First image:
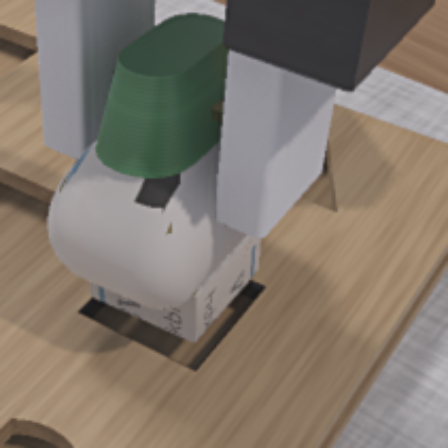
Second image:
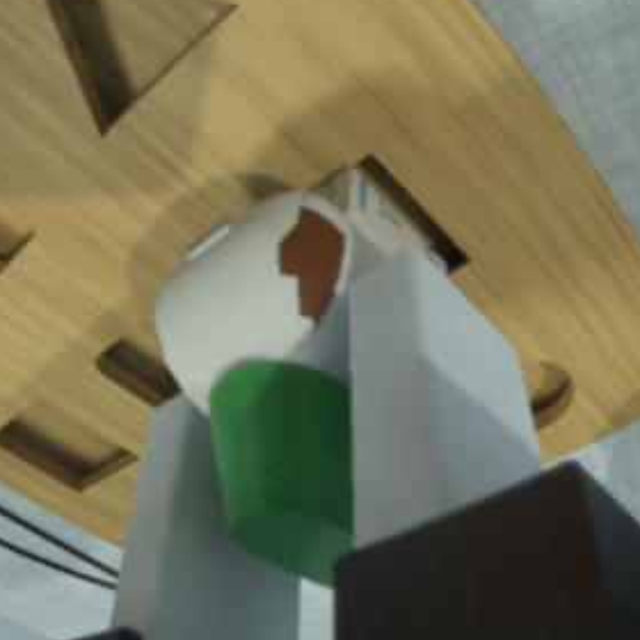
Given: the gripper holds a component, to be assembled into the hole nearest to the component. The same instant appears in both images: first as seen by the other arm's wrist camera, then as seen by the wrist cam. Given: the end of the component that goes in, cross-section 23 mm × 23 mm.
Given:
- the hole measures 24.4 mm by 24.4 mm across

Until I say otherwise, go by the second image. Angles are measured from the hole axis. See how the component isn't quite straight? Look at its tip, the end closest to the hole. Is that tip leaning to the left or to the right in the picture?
Right
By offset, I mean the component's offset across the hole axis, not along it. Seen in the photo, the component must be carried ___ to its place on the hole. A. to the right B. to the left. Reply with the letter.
A
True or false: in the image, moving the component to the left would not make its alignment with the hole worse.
False
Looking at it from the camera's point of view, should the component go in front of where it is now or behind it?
behind
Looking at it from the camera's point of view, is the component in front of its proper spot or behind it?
front
